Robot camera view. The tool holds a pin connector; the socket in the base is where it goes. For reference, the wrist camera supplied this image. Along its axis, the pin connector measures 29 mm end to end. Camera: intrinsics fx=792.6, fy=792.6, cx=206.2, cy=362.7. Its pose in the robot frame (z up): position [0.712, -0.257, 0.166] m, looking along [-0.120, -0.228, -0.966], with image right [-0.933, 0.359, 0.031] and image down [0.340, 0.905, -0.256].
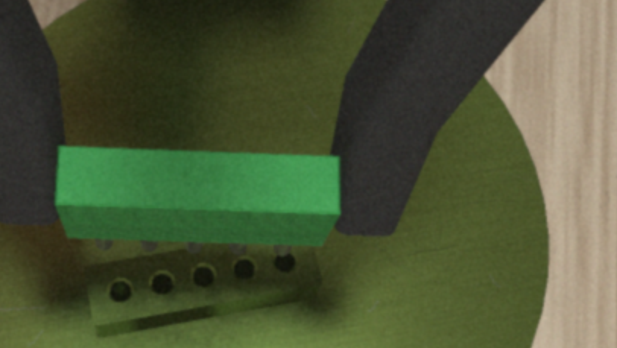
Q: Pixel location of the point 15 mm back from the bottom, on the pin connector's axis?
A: [196, 214]
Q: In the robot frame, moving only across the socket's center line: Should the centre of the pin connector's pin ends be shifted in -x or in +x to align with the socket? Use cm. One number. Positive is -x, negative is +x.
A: +0.10
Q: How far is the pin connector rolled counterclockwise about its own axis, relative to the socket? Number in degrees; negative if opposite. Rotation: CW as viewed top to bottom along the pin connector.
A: -12
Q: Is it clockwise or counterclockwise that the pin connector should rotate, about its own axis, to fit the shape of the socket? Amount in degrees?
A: counterclockwise, 12°
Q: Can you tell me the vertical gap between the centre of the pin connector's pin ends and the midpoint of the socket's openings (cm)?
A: 0.85 cm
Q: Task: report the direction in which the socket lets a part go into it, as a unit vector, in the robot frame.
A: [0.00, 0.00, -1.00]
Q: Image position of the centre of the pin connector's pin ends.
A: [193, 244]
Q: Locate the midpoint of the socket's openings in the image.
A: [203, 275]
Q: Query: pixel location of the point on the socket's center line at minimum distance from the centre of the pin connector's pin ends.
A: [204, 258]
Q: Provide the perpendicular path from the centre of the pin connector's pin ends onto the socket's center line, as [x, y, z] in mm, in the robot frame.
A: [-1.0, 3.1, 0.0]
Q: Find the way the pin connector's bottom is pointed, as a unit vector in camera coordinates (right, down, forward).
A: [-0.04, 0.18, 0.98]
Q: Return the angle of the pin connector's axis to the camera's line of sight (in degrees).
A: 19°
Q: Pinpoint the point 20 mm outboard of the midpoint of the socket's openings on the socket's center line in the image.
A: [206, 231]
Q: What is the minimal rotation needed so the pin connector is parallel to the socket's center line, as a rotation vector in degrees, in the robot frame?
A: [4, -1, 0]
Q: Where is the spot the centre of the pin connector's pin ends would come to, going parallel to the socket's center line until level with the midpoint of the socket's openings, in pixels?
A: [193, 262]
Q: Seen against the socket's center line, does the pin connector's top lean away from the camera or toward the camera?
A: toward
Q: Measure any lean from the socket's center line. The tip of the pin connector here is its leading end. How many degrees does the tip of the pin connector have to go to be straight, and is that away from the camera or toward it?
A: 4°, toward the camera
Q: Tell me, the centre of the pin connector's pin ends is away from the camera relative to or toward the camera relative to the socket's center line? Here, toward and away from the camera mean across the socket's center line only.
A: away
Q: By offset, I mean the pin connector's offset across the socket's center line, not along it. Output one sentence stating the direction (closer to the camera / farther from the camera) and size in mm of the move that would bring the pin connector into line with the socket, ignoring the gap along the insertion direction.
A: Move it 2.4 mm closer to the camera.
